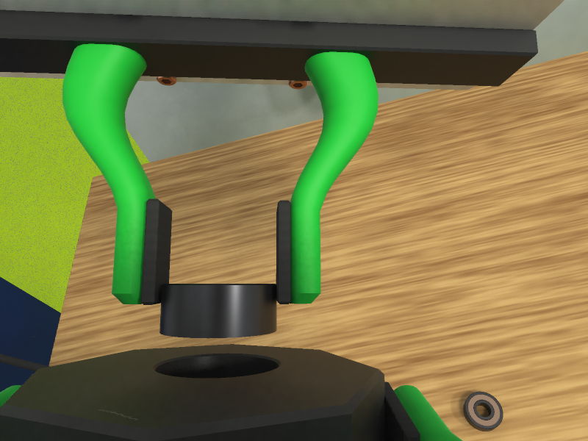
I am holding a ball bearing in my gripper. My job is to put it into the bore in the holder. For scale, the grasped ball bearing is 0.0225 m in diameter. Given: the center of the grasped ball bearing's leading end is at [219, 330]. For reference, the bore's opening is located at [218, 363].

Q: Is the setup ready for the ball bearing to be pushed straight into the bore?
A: Yes. It's lined up and straight, so guide it straight in.
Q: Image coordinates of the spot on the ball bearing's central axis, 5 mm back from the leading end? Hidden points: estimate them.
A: [220, 304]
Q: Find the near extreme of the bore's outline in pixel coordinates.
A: [218, 377]
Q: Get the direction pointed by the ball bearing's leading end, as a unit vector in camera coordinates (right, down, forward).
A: [0.00, 0.99, -0.15]
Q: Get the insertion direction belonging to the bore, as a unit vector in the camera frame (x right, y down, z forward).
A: [0.00, 0.99, -0.15]
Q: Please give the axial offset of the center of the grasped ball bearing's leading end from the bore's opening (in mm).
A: 6 mm
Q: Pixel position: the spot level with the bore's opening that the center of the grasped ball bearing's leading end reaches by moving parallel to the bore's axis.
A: [218, 363]
